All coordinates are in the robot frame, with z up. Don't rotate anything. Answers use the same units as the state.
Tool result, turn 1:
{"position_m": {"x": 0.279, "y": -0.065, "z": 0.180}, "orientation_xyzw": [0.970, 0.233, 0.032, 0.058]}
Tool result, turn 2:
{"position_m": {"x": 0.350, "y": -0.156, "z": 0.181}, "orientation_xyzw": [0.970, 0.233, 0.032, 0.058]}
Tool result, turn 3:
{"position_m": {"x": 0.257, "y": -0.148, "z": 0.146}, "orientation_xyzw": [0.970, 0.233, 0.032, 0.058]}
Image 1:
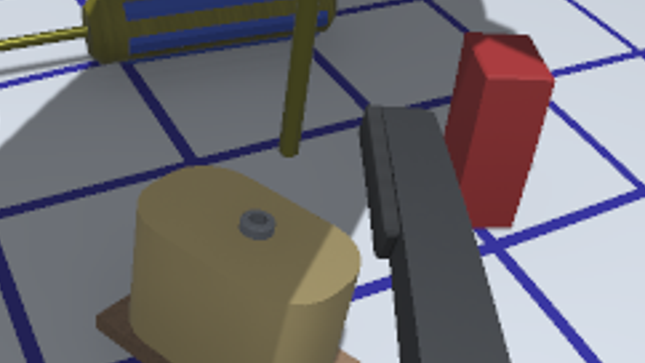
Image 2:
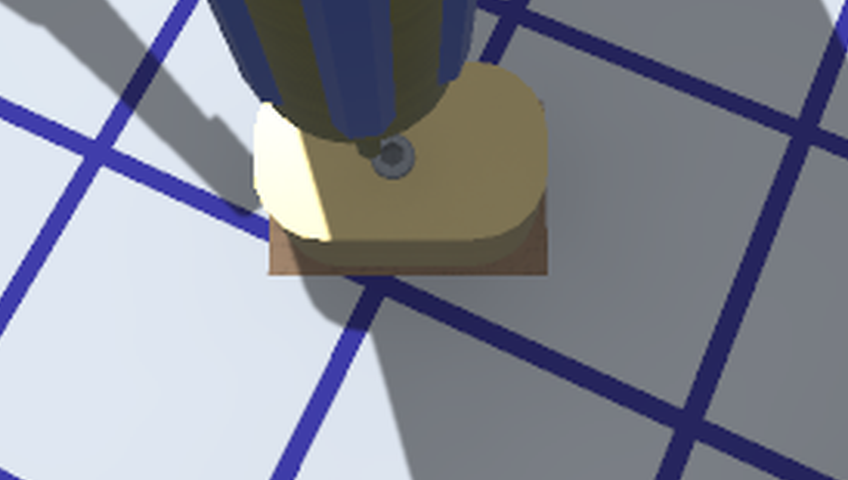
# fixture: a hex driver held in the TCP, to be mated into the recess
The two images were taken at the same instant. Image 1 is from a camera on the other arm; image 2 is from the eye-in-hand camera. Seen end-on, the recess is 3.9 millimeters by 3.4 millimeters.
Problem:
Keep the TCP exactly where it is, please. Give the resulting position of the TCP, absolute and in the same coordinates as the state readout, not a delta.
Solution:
{"x": 0.257, "y": -0.148, "z": 0.146}
